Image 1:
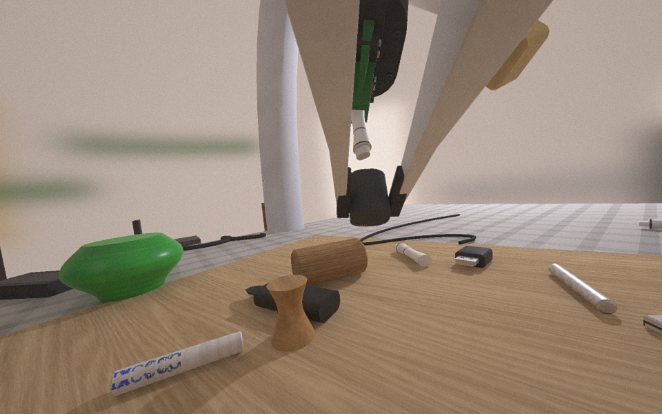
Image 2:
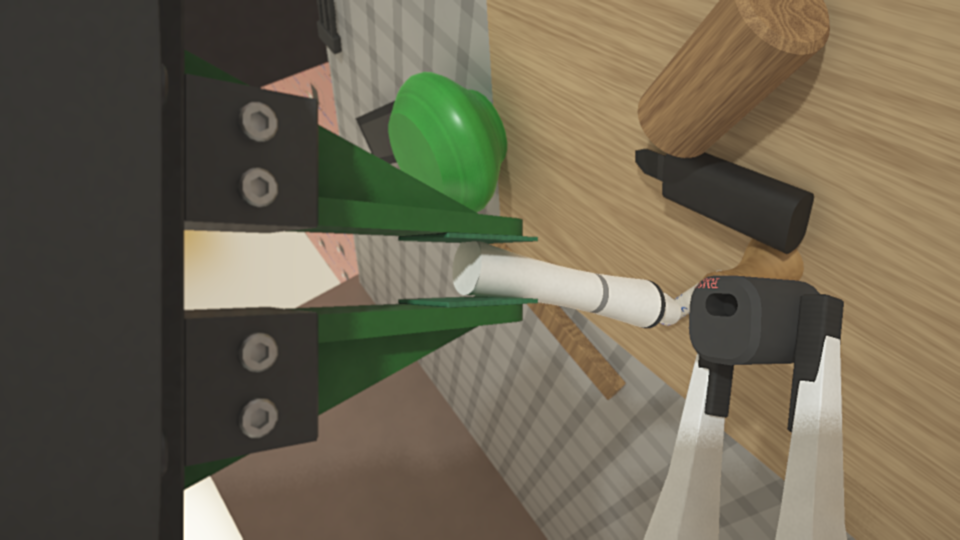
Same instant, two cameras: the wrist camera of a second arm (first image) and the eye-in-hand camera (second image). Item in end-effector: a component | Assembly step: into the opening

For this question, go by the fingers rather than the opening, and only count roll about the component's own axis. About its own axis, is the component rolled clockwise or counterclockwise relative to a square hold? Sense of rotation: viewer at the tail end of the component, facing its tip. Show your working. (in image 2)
Across its tip, its midline runs from (662,317) to (672,299)
Square in the fingers, that would run from (666,319) to (669,297)
So it's rolled about 29° clockwise
Answer: clockwise
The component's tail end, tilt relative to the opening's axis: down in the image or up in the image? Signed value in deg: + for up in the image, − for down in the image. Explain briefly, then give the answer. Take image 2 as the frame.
Tip at (667,308)
50 mm back along its center line: (468,266)
If it were straight, that would be at (465,300)
The difference has a component of 34.6 px up in the image
At about 5.55 px/mm, that's 34.6 / 5.55 = 6.2 mm
Its tail end leans asin(6.2 / 50) = 7° that way, so its tip points down in the image
Answer: +7
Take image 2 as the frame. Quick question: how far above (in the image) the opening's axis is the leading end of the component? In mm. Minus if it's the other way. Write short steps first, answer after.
Tip at (667,308), opening at (721,304)
Gap along the axis ≈ 17.0 mm
Pushed straight in, it lands at (720,310)
Its miss has a component of 5.9 px down in the image
Scale that way ≈ 4.3 px/mm
Offset = 5.9 / 4.3 = 1.4 mm
Answer: -1.4
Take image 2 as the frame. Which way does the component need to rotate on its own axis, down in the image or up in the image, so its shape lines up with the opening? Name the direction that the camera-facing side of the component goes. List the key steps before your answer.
Across its tip, its midline runs from (662,317) to (672,299)
Matched to the opening, that would run from (666,319) to (668,297)
So it's rolled about 29° down in the image
Answer: up
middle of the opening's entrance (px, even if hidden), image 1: (365,181)
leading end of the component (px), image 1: (363,156)
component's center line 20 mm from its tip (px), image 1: (360,134)
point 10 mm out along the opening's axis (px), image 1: (364,167)
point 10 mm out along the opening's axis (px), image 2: (690,303)
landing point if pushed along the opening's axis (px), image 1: (365,180)
